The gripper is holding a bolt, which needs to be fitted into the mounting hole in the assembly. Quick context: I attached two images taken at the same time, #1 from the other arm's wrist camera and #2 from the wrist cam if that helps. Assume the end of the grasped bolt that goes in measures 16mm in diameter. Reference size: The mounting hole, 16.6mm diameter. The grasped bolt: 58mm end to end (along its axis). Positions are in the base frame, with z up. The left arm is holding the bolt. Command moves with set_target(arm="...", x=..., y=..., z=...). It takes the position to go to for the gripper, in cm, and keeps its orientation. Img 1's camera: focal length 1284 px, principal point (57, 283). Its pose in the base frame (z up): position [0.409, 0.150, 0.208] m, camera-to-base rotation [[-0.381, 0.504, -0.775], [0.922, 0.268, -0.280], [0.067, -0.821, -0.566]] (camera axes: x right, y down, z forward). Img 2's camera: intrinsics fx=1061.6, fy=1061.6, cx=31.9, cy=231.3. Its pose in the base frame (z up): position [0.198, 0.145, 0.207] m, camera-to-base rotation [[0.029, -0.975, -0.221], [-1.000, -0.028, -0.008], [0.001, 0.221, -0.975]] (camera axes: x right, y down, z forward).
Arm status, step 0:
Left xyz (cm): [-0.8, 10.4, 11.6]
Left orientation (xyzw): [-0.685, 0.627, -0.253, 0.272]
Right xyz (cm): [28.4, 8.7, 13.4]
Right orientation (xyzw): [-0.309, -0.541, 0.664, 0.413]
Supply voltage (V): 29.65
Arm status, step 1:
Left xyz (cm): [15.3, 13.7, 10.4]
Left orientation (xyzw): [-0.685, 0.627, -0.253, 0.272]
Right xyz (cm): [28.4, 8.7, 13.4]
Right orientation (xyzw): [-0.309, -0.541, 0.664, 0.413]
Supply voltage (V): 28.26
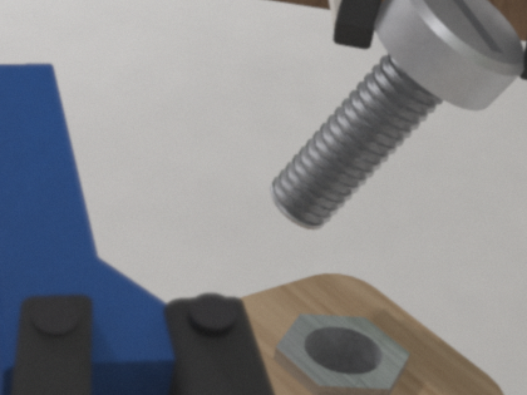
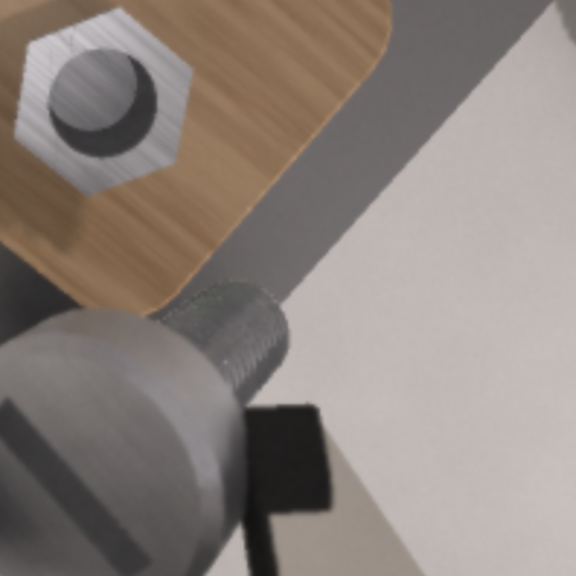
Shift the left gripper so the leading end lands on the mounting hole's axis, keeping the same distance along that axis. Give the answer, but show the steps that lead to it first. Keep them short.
Now at [15.3, 13.7, 10.4]
Move by [3.1, 2.0, 0.0]
x: 15.3 + 3.1 = 18.4
y: 13.7 + 2.0 = 15.7
z: 10.4 + 0.0 = 10.4
Answer: set_target(arm="left", x=18.4, y=15.7, z=10.4)

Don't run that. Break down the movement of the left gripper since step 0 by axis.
[16.1, 3.3, -1.2]

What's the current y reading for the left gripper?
13.7 cm
